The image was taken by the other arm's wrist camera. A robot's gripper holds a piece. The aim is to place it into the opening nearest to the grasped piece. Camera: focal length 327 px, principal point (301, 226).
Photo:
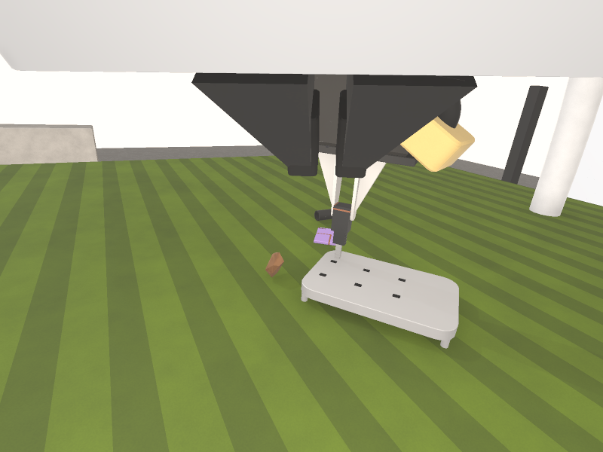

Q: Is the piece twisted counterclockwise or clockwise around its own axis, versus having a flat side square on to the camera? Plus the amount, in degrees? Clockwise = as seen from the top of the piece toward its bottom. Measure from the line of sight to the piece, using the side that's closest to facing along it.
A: Hard to tell from this view: somewhere between 56° clockwise and 28° counterclockwise. A closer look or another angle would help.
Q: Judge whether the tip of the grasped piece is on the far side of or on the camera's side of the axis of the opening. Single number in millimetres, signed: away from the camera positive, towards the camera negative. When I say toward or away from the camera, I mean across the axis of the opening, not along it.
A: 6.1
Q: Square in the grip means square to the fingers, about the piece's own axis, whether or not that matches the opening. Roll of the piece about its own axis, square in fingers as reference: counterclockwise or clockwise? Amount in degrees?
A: Unclear from this view: somewhere between 11° clockwise and 72° counterclockwise. I'd look again from closer, or from another side.
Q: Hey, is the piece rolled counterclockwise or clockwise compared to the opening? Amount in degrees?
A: Unclear from this view: probably between 14° clockwise and 70° counterclockwise. A closer look or another angle would help.
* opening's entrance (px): (333, 261)
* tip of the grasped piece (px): (337, 257)
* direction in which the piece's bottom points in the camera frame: [-0.07, 0.92, 0.38]
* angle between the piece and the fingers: 1°
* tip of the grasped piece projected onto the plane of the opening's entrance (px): (337, 258)
